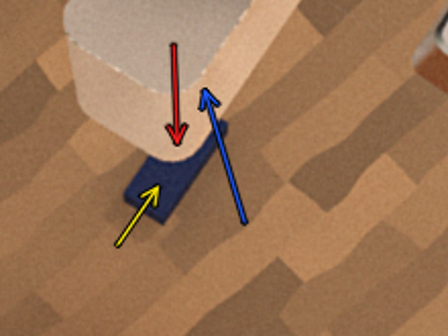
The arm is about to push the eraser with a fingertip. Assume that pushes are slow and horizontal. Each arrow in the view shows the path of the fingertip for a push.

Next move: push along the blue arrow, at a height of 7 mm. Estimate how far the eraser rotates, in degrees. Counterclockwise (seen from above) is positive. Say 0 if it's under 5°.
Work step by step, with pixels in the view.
The push goes from [244, 222] to [204, 90].
In the view, it goes mostly up.
The center of mass is at [176, 162].
The push's line passes right of the center of mass.
Pushing up, right of the center of mass, turns it counterclockwise.
Answer: 32
